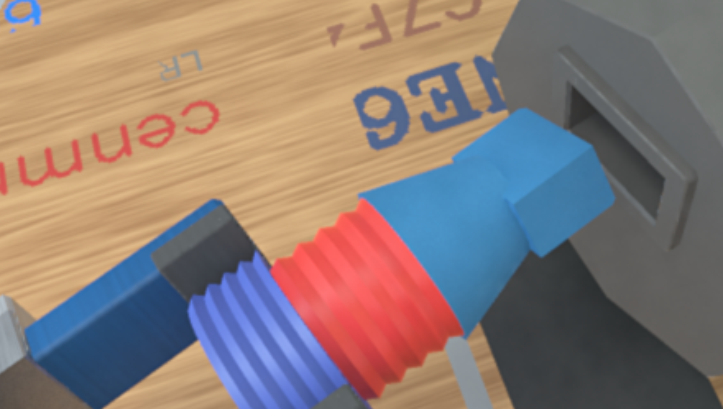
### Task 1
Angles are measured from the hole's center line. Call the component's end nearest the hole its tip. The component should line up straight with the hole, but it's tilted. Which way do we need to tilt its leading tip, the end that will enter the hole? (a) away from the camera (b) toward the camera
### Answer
a
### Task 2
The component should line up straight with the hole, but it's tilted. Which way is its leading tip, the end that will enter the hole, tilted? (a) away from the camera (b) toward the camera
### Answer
b
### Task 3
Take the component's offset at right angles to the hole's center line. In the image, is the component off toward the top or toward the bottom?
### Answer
Top
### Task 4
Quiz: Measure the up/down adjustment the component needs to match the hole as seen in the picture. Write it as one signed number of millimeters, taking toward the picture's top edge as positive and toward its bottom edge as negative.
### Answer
-5.2 mm
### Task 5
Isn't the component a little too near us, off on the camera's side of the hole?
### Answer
Yes
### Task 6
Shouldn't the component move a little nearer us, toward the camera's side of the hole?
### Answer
No
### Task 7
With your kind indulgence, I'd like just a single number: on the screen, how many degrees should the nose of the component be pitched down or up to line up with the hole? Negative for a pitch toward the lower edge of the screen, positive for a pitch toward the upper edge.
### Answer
-4°
